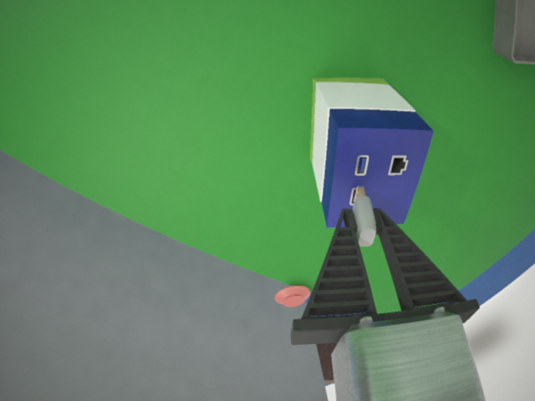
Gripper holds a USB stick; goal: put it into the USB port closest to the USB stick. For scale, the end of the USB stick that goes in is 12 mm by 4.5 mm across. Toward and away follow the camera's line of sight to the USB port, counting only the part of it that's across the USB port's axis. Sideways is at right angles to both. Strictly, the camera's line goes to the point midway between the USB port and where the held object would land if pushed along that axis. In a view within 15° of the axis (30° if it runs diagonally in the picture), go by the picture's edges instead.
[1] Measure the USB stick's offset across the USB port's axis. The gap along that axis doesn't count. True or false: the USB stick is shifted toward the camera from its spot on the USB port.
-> True
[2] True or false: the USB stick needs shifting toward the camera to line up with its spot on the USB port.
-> False
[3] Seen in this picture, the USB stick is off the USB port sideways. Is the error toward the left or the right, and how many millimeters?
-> Toward the right, 2 mm
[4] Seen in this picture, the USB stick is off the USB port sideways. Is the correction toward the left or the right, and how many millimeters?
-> Toward the left, 2 mm
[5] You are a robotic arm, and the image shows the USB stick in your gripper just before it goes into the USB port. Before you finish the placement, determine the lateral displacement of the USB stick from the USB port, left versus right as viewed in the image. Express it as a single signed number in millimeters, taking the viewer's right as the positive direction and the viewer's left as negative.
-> +2 mm
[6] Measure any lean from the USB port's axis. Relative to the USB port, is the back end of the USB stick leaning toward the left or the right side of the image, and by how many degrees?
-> Toward the left side, 5 degrees
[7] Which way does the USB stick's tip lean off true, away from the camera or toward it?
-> Away
